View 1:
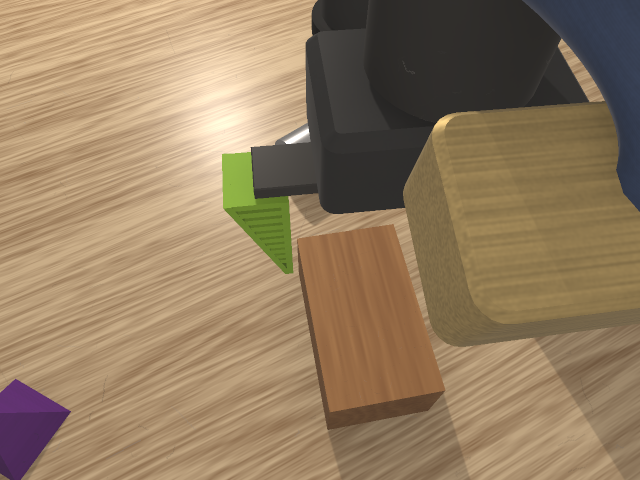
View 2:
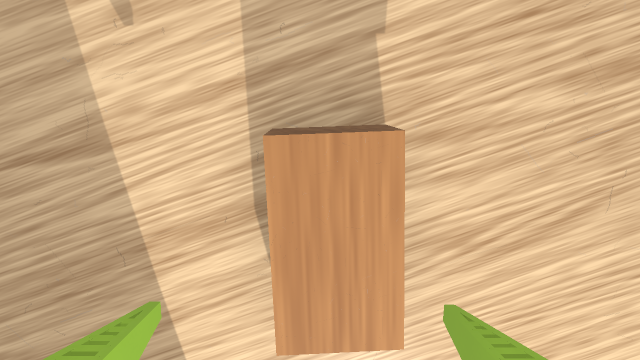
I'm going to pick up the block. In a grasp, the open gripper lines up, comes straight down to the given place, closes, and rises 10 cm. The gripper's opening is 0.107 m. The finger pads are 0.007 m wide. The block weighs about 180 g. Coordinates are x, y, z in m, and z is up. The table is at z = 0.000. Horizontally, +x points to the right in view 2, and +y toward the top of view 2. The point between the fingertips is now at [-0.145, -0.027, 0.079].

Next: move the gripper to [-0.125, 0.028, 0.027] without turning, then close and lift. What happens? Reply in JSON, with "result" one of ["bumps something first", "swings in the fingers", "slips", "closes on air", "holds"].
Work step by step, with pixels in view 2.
Open fingertips: [234, 146] and [455, 151]
Their height above the table: 0.027 m
Way in: clear.
The fingers overlap it by 0.019 m from their tips.
Width at the pads: 0.061 m
Once gripped, the pads press on it head-on.
Weight: about 180 g
Center of mass: [334, 232], 0.043 m horizontally from the middle of where it's gripped
The pads can hold that.
Answer: {"result": "holds"}

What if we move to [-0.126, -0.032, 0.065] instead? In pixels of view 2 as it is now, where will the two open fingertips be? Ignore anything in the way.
[221, 302] and [477, 304]

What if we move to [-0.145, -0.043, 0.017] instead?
[205, 277] and [403, 279]

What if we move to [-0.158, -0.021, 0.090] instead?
[112, 309] and [420, 312]

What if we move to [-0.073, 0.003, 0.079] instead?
[354, 230] and [639, 234]

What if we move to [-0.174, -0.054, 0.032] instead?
[141, 312] and [354, 314]
